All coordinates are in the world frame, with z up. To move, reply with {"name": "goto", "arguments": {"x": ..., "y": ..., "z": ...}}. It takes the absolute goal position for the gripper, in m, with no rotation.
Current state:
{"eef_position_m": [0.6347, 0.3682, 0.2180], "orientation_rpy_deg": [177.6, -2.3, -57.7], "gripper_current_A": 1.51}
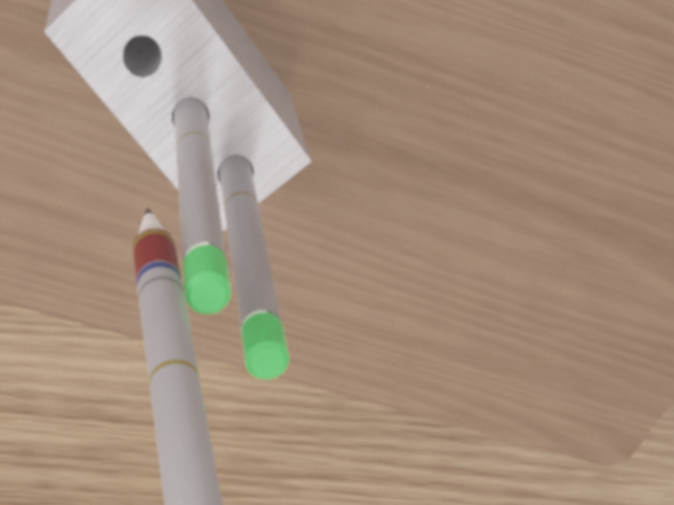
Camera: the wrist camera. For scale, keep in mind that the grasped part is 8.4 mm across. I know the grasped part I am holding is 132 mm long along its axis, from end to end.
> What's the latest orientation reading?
[177.6, -2.3, -57.7]

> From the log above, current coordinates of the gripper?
[0.6347, 0.3682, 0.2180]

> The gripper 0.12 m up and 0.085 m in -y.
{"name": "goto", "arguments": {"x": 0.6347, "y": 0.2832, "z": 0.3380}}
